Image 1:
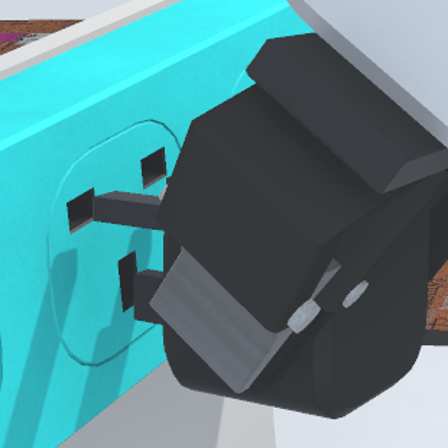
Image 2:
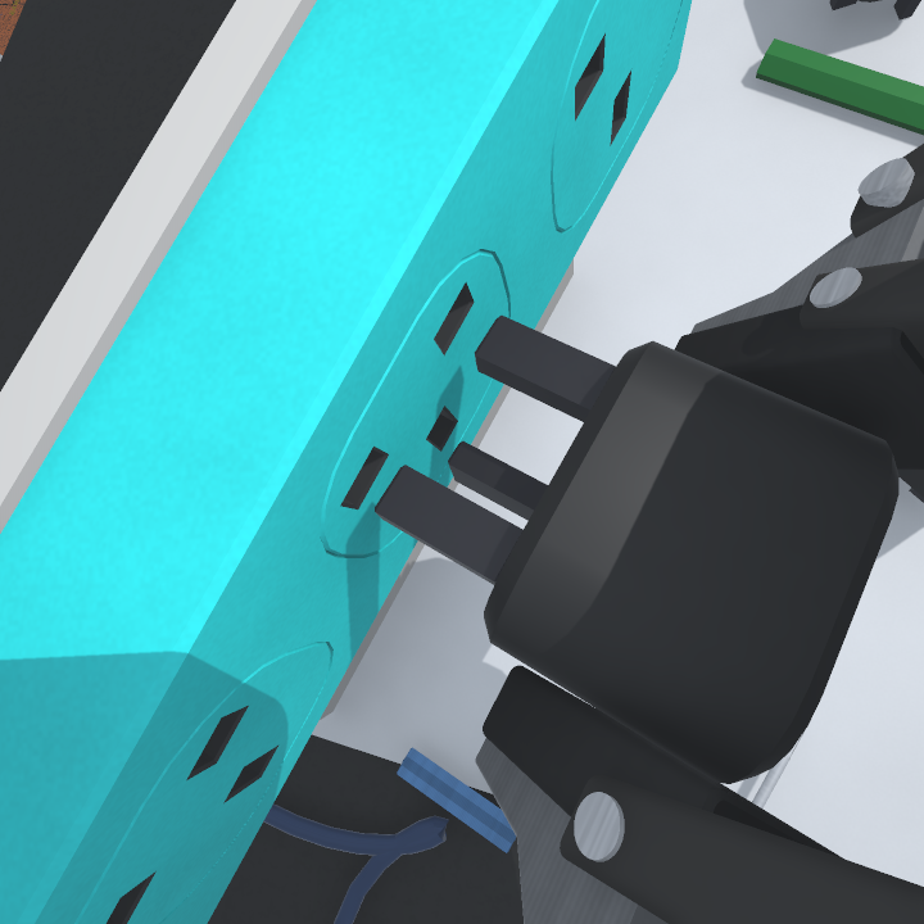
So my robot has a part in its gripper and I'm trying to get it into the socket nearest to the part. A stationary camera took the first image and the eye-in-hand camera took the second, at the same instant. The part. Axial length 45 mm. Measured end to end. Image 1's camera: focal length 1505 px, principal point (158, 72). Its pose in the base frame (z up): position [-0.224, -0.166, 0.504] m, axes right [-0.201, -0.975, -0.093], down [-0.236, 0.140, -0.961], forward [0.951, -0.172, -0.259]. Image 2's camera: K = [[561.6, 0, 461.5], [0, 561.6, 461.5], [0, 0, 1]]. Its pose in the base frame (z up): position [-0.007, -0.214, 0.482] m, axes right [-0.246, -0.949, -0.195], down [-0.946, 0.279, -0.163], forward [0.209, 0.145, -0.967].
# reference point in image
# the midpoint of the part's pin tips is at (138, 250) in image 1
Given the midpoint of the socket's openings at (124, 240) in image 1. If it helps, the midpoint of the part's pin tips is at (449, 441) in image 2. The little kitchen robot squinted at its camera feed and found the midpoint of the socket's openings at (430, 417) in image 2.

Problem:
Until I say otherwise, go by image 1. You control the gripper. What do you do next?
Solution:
Twist the part 11 degrees counterclockwise, as seen from its back end. Shift the part 1.3 mm up in the image and 1.2 mm away from the camera. Then push it straight in.
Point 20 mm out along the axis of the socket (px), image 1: (225, 255)
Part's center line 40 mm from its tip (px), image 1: (354, 283)
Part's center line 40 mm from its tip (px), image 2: (737, 593)
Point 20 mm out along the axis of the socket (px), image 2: (562, 486)
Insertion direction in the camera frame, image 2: [-0.85, -0.46, 0.25]
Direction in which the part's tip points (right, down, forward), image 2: [-0.85, -0.46, 0.25]
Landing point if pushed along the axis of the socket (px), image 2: (425, 429)
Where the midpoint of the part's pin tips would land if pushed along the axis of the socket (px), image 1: (119, 247)
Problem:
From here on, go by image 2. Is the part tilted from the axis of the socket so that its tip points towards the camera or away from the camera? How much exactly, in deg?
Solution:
0 degrees
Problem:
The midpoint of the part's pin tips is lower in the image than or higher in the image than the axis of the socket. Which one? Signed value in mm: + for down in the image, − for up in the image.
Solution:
1.7
